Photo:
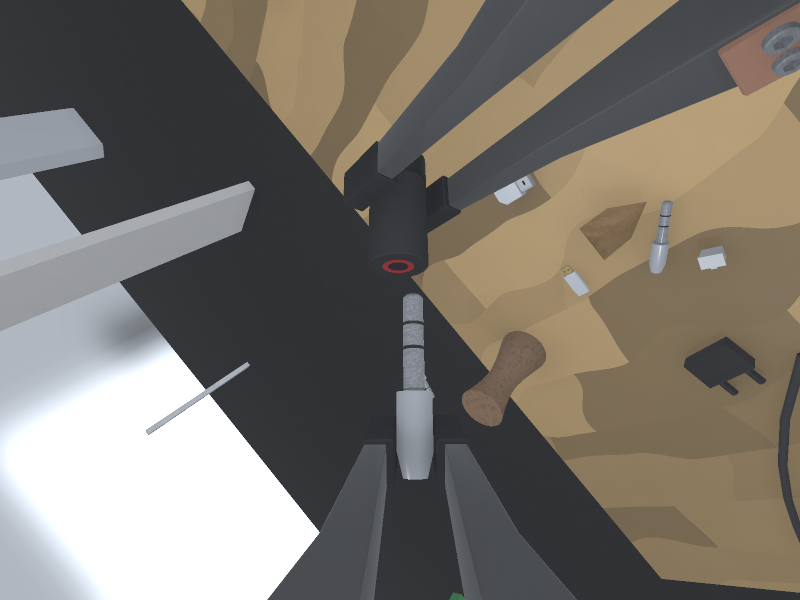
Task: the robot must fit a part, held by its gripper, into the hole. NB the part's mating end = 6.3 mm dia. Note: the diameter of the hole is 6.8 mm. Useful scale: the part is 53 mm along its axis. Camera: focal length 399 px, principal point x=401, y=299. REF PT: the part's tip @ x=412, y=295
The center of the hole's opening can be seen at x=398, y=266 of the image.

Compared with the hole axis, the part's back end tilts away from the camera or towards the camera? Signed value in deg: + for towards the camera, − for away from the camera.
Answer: -1
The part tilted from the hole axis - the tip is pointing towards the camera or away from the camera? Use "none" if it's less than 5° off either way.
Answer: none
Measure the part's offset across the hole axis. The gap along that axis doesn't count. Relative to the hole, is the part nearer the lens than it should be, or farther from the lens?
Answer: Nearer
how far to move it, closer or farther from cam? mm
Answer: farther, 2 mm
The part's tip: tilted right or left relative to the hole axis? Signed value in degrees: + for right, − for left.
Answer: 0
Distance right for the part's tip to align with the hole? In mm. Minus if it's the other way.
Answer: -5
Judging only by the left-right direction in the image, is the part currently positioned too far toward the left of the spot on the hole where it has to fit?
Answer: No
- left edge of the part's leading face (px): x=405, y=295
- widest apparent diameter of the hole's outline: 20 px
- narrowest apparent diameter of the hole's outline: 8 px
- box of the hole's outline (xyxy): [388, 262, 408, 270]
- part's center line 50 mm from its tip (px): x=415, y=465
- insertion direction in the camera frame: [-0.01, -0.94, 0.33]
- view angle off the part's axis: 71°
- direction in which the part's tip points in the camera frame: [-0.01, -0.95, 0.32]
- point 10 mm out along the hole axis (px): x=398, y=294
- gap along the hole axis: 11 mm
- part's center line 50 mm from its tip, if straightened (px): x=415, y=465
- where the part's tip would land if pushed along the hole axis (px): x=412, y=264
